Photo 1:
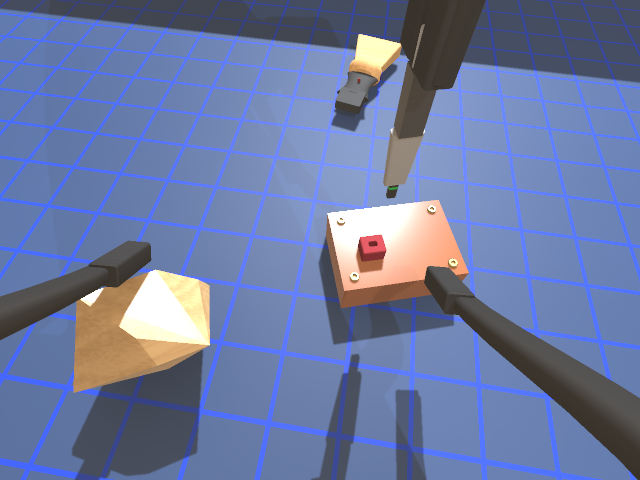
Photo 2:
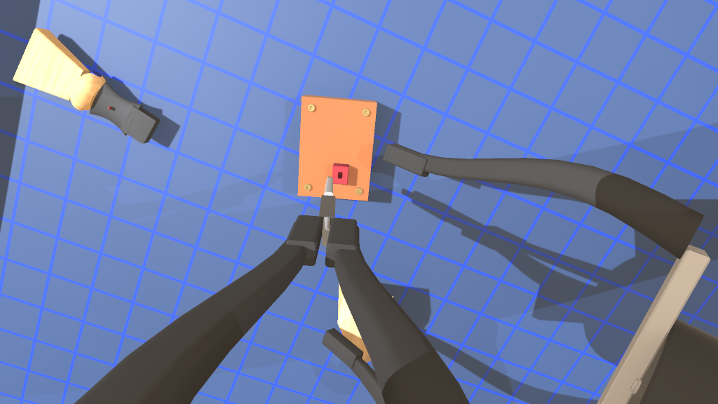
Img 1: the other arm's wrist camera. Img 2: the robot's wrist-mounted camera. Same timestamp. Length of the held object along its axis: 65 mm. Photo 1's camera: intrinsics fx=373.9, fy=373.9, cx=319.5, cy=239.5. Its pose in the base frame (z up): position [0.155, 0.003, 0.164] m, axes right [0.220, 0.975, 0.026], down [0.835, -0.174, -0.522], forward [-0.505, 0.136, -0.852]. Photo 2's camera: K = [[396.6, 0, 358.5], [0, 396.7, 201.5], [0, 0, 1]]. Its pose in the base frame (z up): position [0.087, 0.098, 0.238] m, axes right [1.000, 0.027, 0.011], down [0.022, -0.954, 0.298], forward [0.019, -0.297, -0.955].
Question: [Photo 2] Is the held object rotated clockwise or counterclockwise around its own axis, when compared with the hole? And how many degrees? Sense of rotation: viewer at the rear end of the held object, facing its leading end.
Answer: Can't tell exactly from this view: probably between 4° clockwise and 28° counterclockwise. A closer look or another angle would help.
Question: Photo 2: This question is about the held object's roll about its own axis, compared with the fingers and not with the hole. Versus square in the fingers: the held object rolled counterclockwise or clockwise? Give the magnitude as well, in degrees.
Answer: Unclear from this view: somewhere between 9° clockwise and 23° counterclockwise. A closer look or another angle would help.
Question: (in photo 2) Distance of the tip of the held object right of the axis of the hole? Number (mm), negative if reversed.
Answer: -4.0
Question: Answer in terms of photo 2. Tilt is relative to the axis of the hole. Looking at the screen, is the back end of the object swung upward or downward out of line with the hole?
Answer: downward
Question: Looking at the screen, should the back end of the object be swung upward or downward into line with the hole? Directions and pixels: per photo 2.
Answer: upward
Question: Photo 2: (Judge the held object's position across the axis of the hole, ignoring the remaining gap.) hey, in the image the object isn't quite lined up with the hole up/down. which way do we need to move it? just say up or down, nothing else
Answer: down
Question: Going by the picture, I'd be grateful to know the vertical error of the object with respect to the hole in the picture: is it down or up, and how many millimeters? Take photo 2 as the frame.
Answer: Up, 4.2 mm
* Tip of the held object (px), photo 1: (390, 195)
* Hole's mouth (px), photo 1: (373, 243)
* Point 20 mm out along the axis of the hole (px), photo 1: (380, 216)
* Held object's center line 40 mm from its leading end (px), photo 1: (412, 112)
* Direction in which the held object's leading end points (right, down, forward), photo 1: [0.01, 0.48, 0.88]
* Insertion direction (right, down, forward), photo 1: [-0.03, 0.52, 0.85]
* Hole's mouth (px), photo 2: (340, 175)
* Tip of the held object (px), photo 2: (329, 179)
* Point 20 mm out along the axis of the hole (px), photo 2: (338, 184)
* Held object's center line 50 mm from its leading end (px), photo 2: (326, 220)
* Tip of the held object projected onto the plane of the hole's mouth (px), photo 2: (332, 167)
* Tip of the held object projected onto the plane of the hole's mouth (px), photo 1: (379, 234)
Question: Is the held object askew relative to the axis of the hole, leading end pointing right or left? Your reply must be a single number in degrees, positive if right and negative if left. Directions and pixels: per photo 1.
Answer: 1
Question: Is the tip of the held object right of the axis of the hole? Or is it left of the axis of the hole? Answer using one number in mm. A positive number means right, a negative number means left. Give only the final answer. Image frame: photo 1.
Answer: 1.4
